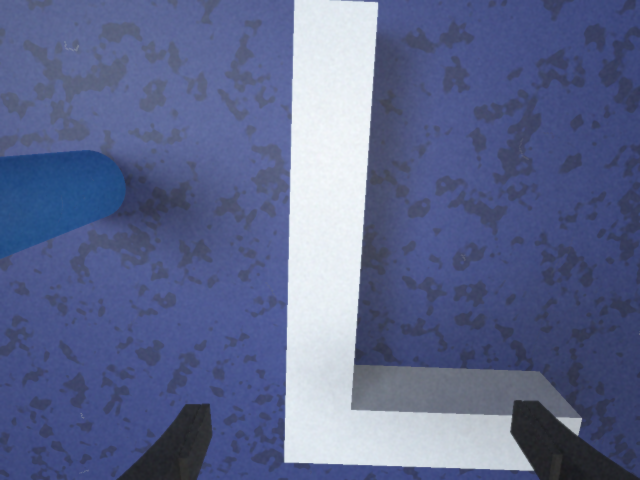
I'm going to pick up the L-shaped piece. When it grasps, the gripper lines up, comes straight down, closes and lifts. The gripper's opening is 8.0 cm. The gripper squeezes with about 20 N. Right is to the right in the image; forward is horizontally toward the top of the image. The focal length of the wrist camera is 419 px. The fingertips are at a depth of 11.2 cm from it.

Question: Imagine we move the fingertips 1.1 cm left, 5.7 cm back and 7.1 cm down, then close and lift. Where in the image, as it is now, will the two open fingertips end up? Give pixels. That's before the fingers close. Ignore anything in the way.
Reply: (233, 423) and (405, 421)

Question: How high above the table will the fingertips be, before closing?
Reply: 0.9 cm

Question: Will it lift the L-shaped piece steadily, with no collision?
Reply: No.

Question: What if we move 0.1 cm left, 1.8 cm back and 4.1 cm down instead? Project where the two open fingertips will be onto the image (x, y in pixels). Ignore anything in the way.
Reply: (240, 386) and (455, 384)
